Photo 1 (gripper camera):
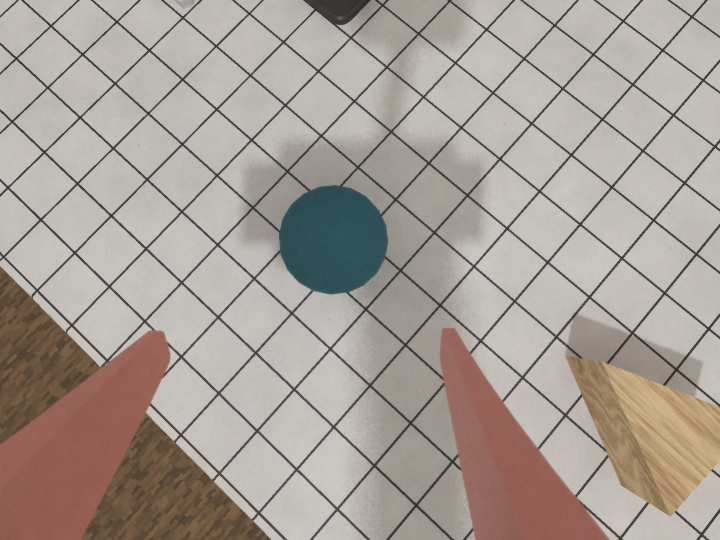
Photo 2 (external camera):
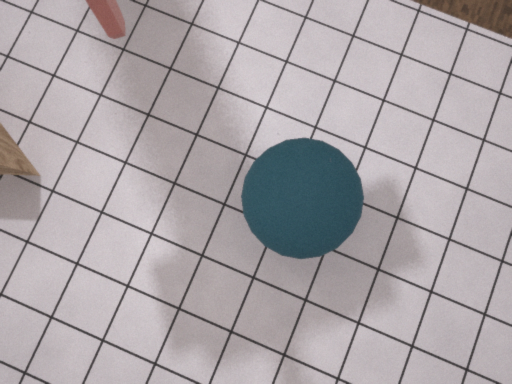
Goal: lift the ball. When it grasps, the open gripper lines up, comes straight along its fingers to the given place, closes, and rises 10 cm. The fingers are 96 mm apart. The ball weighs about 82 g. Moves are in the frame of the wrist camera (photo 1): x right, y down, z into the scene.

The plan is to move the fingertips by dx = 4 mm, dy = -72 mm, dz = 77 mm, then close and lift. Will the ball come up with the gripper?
No

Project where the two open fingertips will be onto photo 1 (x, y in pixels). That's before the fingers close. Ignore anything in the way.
[242, 184] and [420, 181]

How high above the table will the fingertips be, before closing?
58 mm
